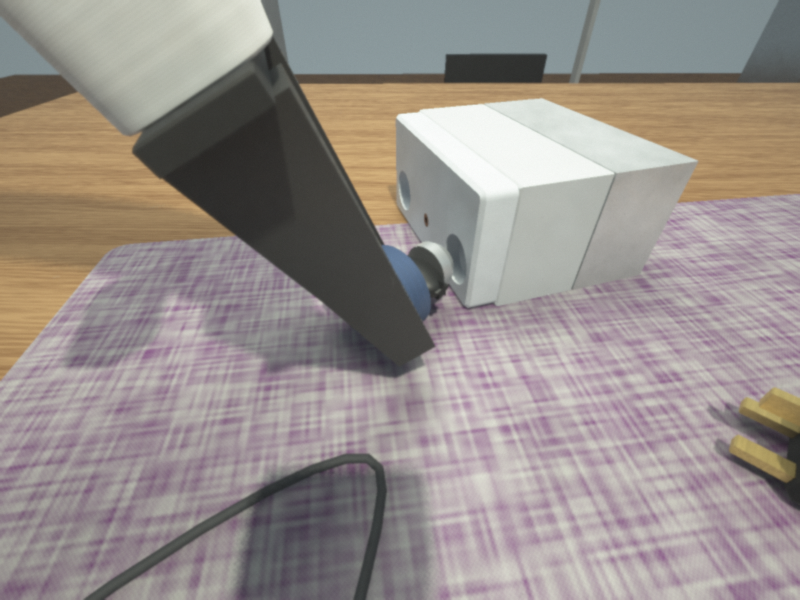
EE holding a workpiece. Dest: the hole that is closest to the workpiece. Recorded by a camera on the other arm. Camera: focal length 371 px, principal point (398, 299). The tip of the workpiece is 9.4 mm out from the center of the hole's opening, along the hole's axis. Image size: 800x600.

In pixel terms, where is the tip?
(439, 260)
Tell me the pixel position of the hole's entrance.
(455, 259)
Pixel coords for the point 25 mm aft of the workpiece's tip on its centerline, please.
(406, 280)
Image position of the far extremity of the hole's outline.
(446, 260)
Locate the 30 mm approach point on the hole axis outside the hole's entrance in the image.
(402, 269)
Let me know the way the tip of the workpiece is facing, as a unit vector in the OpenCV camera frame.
[0.72, -0.45, 0.53]
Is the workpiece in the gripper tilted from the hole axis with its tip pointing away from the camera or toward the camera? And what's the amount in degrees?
Away, 22.4°
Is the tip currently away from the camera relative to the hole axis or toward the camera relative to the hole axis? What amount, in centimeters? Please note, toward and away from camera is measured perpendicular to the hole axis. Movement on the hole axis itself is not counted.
Toward, 0.08 cm
